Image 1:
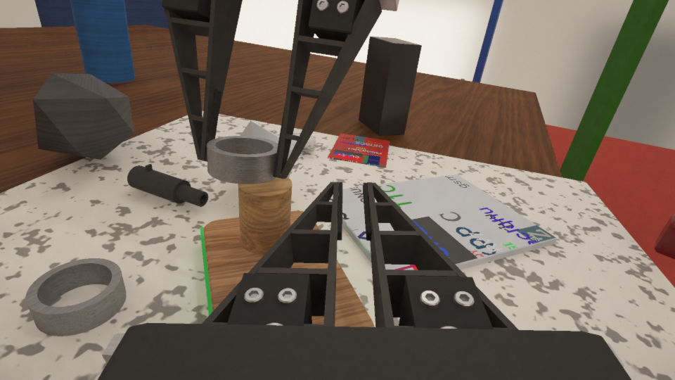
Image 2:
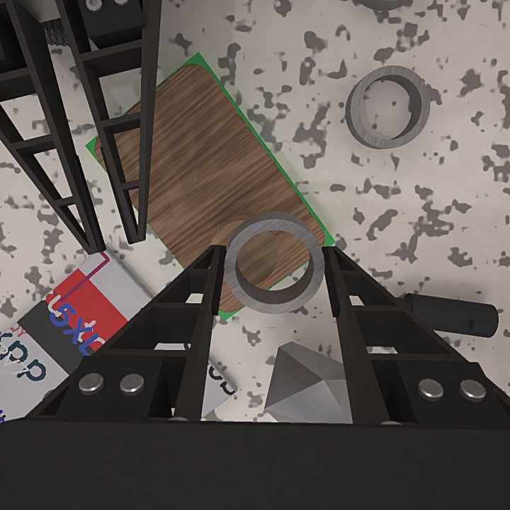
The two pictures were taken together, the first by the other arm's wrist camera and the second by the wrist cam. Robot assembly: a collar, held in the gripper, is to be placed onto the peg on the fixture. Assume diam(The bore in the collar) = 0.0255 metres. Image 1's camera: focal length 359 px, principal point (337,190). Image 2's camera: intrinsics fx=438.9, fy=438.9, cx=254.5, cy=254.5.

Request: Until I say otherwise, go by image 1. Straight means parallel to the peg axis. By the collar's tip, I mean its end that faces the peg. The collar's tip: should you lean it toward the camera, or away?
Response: away

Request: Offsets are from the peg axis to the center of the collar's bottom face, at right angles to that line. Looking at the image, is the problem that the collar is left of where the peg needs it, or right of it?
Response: It's left of it.

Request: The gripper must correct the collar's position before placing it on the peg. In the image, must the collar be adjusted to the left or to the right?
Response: To the right

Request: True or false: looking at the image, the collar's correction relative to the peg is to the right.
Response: True

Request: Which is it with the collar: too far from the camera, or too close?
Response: Too far from the camera, 4.7 mm.

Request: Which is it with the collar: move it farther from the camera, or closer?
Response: Move it closer to the camera, 4.7 mm.

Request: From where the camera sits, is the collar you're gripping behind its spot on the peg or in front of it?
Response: Behind

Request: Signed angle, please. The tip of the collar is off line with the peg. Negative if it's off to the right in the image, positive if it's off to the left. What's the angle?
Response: 1.8°

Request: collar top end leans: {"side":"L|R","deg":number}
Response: {"side":"R","deg":1.8}
